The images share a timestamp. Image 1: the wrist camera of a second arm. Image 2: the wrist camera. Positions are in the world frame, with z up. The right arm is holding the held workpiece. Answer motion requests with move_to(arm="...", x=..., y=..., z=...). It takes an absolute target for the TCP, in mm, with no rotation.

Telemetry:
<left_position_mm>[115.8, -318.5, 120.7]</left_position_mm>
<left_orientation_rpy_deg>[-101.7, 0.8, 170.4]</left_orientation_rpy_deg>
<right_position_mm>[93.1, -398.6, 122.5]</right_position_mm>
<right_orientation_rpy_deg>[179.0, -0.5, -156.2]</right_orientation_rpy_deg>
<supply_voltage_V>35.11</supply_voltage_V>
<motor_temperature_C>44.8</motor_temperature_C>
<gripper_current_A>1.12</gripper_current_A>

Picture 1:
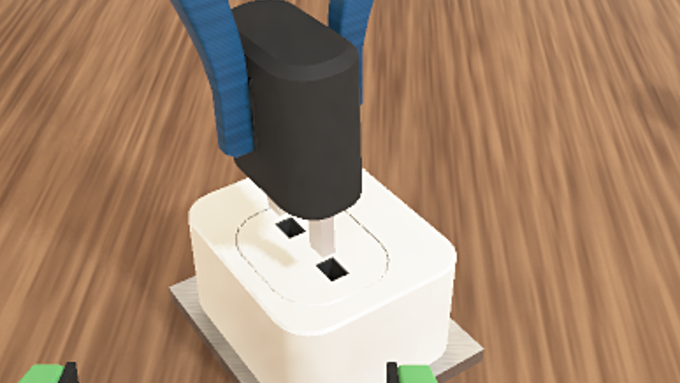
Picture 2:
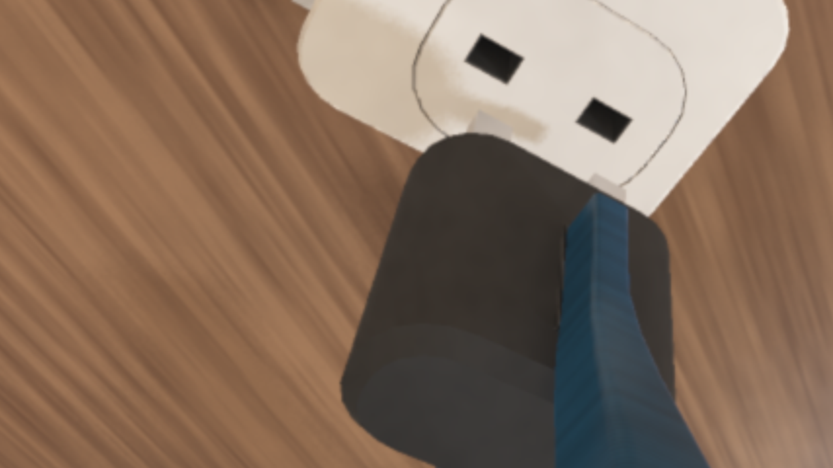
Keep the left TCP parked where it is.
move_to(arm="left", x=115.8, y=-318.5, z=120.7)
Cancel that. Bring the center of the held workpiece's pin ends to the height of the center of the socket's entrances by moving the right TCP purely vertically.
move_to(arm="right", x=93.1, y=-398.6, z=110.8)
